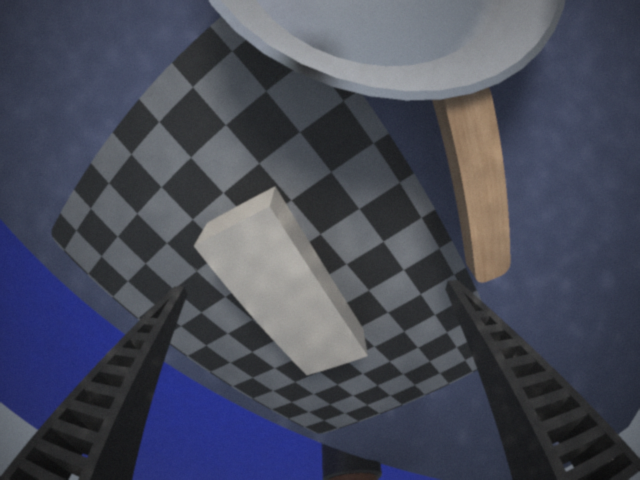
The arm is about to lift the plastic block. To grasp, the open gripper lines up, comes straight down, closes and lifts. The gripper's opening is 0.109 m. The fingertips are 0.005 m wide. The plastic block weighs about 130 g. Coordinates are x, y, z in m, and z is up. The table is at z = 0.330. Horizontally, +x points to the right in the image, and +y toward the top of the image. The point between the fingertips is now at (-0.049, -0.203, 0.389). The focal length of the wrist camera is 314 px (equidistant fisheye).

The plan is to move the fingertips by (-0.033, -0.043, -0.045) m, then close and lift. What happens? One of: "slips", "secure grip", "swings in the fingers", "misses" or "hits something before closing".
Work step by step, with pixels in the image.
Open fingertips: (176, 295) and (351, 295)
Their height above the table: 0.014 m
Way in: clear.
The fingers overlap it by 0.012 m from their tips.
Width at the pads: 0.052 m
Once gripped, the pads press on it about 20° from head-on.
Weight: about 130 g
Center of mass: (292, 296), 0.001 m horizontally from the middle of where it's gripped
The pads can hold that.
Answer: secure grip

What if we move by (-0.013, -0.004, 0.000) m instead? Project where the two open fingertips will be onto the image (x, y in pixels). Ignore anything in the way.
(161, 297) and (415, 294)
